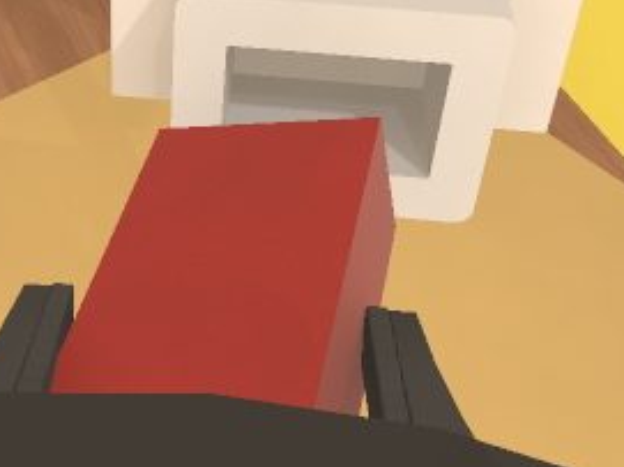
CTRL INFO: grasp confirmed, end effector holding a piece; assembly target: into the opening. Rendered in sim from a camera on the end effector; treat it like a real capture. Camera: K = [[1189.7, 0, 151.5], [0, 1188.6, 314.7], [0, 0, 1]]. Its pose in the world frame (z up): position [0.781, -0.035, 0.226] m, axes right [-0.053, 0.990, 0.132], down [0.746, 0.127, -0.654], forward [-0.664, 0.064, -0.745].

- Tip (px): x=278, y=176
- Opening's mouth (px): x=330, y=114
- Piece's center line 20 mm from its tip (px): x=245, y=280
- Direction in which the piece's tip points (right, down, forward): [0.26, -0.68, 0.68]
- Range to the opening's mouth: 16.1 cm
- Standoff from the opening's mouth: 11.1 mm
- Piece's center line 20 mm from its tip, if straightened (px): x=269, y=274
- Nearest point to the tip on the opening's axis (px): x=328, y=160
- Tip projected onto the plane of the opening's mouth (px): x=283, y=129
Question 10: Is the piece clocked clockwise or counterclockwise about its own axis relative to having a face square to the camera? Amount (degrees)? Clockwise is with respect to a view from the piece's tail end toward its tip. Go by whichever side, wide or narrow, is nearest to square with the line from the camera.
23.7° counterclockwise
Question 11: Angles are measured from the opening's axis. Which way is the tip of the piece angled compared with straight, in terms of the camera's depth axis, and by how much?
Toward the camera, 3.7°
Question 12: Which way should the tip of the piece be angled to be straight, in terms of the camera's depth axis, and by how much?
Away from the camera, 3.7°
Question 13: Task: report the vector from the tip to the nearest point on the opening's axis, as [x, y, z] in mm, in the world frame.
[0.1, 5.6, 3.7]
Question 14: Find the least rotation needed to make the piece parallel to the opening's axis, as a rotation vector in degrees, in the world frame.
[-1, -5, 7]
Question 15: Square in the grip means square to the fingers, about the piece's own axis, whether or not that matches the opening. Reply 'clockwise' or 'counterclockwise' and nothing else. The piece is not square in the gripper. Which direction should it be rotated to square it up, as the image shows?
clockwise
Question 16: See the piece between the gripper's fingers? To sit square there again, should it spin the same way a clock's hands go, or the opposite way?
It should spin the same way as a clock's hands, by 15.0°.
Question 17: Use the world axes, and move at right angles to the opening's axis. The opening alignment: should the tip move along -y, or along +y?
+y
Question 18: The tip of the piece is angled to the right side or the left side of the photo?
It is angled to the right side.
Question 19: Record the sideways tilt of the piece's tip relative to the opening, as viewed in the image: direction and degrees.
Right, 7.6°
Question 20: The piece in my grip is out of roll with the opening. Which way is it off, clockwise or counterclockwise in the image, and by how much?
Counterclockwise, by 14.6°.
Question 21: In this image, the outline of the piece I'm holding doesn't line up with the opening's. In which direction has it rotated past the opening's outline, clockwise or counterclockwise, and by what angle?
Counterclockwise, 14.6°.
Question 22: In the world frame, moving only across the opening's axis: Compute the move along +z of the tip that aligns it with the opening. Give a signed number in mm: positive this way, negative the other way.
+3.7
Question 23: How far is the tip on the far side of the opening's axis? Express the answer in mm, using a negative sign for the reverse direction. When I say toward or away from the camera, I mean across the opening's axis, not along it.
+2.7
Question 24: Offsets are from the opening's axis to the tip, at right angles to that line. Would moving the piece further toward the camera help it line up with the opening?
Yes
